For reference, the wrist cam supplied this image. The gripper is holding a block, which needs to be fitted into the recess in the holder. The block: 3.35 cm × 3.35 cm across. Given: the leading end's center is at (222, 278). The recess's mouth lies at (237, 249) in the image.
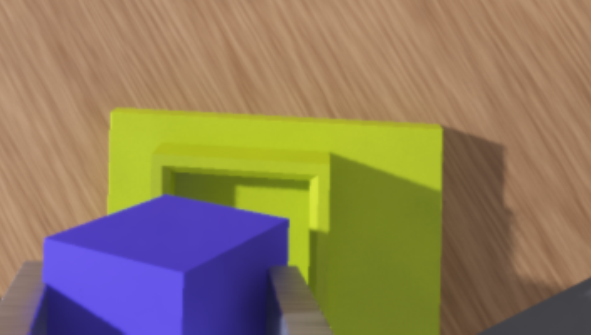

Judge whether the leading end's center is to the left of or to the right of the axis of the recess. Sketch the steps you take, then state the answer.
Leading end at (222, 278), recess at (237, 249)
Gap along the axis ≈ 20.3 mm
Pushed straight in, it lands at (231, 249)
Its miss has a component of 5.3 px to the left
Scale that way ≈ 3.94 px/mm
Offset = 5.3 / 3.94 = 1.3 mm
=> left
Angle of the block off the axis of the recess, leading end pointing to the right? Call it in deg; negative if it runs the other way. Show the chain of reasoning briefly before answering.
Leading end at (222, 278)
30 mm back along its center line: (149, 319)
If it were straight, that would be at (206, 331)
The difference has a component of 58.1 px to the left
At about 4.97 px/mm, that's 58.1 / 4.97 = 11.7 mm
Its tail end leans asin(11.7 / 30) = 23° that way, so its leading end points to the right
=> 23
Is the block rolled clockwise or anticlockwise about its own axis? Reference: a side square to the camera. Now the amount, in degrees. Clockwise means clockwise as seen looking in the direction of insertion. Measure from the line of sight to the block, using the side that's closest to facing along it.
35 degrees clockwise
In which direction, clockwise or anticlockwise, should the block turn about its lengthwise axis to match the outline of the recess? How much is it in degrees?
0 degrees
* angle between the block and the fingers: 34 degrees
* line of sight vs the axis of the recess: 19 degrees
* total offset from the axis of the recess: 1.5 mm
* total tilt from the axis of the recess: 24 degrees
